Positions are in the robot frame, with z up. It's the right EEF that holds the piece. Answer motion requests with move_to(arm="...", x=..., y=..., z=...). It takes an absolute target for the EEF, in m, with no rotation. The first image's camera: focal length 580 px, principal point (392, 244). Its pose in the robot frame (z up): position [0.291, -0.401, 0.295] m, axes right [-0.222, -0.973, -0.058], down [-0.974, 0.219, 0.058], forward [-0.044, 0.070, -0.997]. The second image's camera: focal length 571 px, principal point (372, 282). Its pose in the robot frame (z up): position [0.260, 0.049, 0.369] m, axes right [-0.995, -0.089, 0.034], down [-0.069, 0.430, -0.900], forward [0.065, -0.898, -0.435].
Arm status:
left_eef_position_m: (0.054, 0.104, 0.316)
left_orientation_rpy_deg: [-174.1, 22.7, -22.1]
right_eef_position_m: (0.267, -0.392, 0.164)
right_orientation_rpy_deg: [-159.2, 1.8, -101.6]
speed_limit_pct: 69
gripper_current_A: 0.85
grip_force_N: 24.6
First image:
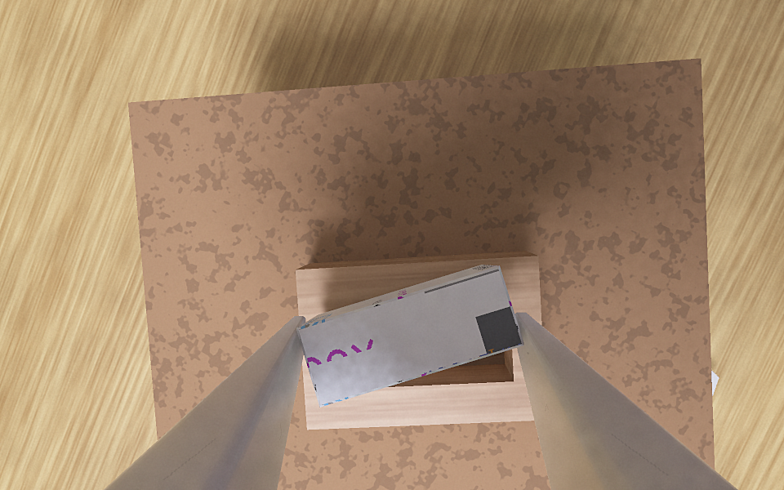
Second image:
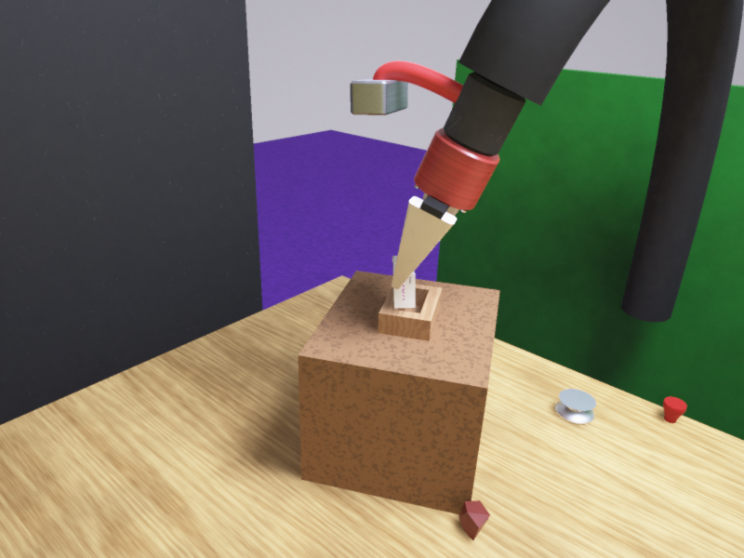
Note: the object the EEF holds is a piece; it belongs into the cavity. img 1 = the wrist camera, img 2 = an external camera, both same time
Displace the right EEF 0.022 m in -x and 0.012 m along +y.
move_to(arm="right", x=0.245, y=-0.380, z=0.164)
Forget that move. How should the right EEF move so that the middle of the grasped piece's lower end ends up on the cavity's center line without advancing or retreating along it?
move_to(arm="right", x=0.258, y=-0.394, z=0.164)
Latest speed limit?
69%
